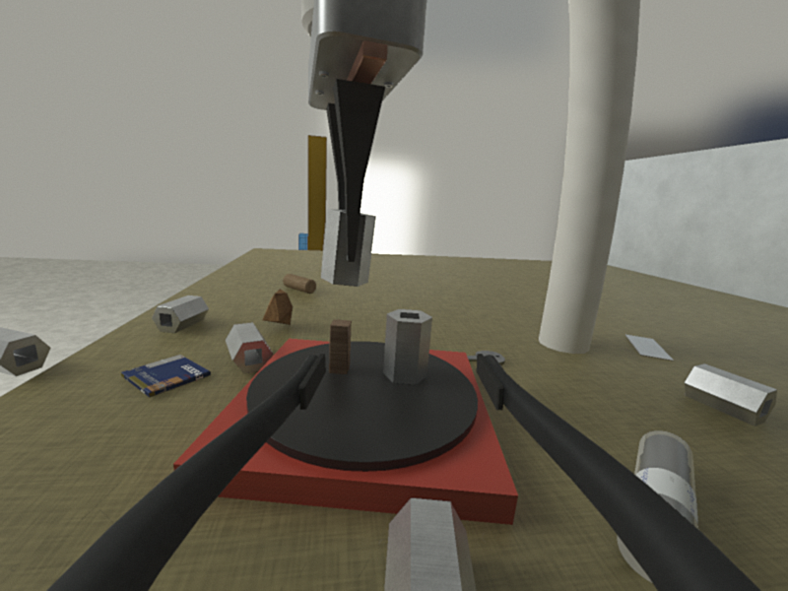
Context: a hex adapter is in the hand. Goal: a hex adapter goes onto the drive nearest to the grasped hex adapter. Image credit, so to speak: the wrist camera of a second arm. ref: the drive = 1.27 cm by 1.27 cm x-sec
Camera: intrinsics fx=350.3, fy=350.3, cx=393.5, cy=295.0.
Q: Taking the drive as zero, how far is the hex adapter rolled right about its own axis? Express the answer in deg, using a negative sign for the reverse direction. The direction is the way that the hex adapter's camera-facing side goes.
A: 12.2
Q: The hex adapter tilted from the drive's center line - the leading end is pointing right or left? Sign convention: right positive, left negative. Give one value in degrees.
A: -4.3
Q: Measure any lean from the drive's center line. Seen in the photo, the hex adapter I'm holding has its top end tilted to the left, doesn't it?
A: No
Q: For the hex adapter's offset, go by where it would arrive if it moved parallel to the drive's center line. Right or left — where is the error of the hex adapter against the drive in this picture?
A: Right
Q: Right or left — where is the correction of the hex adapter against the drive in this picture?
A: Left
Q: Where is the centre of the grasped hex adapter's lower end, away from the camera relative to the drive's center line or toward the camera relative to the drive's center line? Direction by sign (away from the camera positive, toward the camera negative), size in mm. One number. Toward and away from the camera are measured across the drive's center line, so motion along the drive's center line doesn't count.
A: -3.1
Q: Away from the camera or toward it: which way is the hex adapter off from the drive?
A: toward
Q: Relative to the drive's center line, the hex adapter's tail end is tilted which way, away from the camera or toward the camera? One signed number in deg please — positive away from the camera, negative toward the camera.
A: -0.8
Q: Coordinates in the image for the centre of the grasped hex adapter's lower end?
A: [344, 280]
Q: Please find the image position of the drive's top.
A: [340, 322]
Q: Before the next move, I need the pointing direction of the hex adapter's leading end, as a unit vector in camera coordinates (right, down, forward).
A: [-0.14, 0.96, 0.25]
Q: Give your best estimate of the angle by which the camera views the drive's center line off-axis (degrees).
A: 70.6 degrees
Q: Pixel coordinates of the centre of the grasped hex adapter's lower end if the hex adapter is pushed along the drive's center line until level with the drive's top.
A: [343, 324]
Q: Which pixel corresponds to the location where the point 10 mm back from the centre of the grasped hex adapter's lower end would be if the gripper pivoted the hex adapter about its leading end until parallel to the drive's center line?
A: [345, 265]
